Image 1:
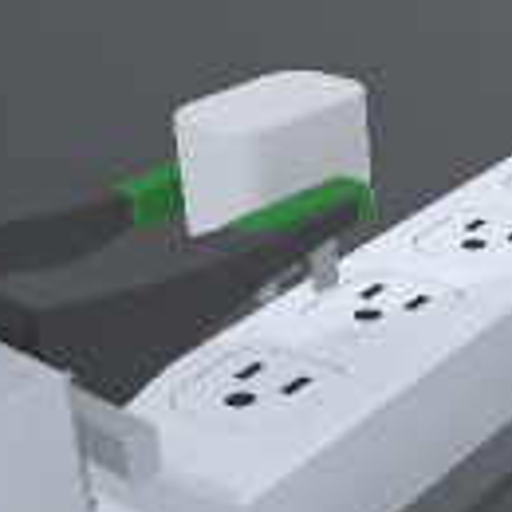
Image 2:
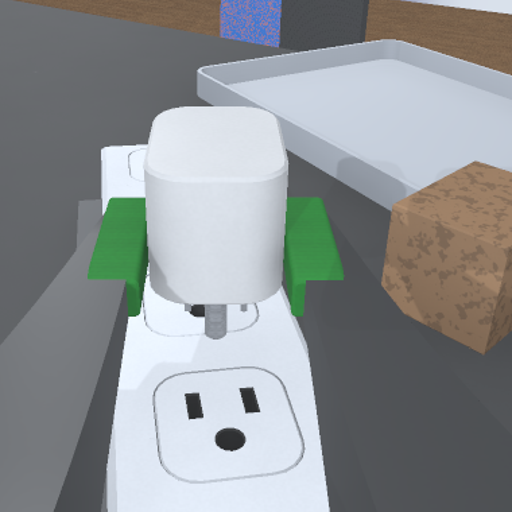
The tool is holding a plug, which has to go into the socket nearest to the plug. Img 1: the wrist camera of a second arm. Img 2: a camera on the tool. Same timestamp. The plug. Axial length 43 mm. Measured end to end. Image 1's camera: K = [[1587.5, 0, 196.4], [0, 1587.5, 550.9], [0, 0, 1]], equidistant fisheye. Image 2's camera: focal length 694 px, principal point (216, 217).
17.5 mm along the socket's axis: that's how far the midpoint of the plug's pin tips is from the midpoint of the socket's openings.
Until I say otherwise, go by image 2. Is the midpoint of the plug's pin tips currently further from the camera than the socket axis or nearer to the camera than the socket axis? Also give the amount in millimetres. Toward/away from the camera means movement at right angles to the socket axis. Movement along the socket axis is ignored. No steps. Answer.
Further, 13 mm
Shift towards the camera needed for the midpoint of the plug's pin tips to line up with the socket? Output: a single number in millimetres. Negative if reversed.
13
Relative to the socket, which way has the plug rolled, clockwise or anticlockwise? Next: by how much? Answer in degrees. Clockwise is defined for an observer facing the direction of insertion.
Clockwise, 8.7°
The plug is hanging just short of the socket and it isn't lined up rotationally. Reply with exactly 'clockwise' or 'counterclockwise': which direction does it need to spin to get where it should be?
counterclockwise
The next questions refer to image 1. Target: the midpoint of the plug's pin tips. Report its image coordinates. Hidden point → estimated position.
(288, 289)
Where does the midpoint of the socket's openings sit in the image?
(257, 388)
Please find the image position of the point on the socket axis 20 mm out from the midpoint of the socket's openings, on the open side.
(249, 303)
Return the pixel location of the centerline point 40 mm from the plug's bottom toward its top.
(271, 113)
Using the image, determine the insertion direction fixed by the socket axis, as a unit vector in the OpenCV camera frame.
[0.11, 0.83, 0.55]
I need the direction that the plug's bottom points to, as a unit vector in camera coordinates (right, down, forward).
[0.11, 0.83, 0.55]
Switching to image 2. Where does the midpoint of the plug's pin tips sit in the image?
(215, 317)
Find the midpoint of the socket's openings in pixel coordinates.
(225, 419)
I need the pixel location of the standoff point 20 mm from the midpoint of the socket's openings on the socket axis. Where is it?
(226, 346)
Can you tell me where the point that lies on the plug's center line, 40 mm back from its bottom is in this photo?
(216, 152)
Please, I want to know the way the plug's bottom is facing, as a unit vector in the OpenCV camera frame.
[0.00, 0.88, 0.48]
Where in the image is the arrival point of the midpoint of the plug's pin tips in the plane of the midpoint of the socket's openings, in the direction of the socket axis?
(215, 378)
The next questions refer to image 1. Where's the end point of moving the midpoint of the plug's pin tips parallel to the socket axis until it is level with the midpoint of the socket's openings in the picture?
(294, 362)
